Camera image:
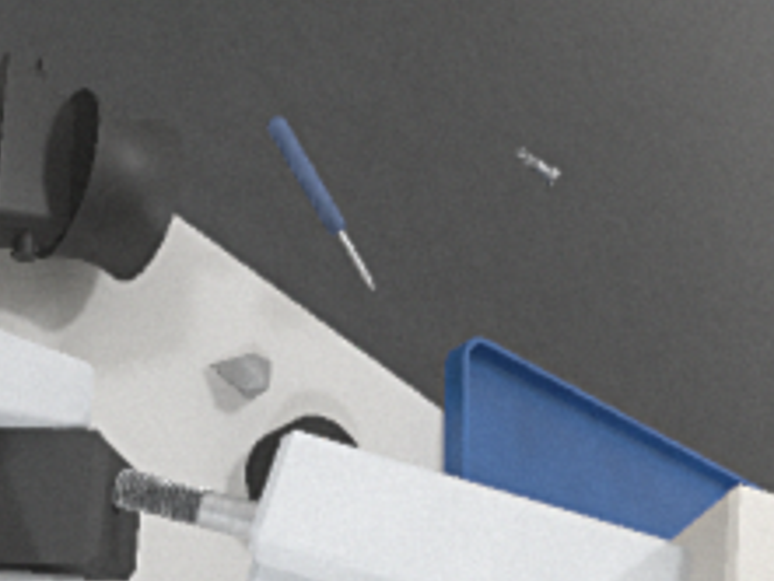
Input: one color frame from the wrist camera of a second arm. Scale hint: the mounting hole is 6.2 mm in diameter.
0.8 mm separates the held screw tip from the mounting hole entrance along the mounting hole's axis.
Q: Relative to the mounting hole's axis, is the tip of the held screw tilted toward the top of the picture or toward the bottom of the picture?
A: up
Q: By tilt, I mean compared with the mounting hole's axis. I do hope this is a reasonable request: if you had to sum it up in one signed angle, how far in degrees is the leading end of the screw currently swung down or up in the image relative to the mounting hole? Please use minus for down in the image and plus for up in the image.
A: +13°
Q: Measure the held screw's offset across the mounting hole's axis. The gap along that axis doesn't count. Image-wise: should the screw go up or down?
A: Down
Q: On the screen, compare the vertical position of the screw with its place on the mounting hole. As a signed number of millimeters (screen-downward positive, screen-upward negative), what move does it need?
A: +1.0 mm
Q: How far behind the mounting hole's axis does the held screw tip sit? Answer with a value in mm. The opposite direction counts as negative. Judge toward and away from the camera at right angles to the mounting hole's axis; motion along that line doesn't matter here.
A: -1.2
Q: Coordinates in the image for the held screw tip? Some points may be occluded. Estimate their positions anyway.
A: (120, 486)
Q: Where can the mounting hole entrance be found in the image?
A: (117, 493)
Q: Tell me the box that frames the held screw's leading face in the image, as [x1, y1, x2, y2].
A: [112, 468, 128, 505]
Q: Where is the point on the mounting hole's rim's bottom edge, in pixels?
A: (116, 514)
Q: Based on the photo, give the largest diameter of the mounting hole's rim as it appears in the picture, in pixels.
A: 41 px
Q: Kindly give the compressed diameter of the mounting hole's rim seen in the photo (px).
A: 10 px
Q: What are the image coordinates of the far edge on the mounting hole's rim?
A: (121, 493)
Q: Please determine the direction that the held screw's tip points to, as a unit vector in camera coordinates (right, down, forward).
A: [-0.97, -0.23, 0.11]
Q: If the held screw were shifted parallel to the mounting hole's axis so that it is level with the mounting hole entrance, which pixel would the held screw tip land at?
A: (115, 486)
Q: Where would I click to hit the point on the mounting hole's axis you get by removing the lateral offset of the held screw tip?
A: (122, 493)
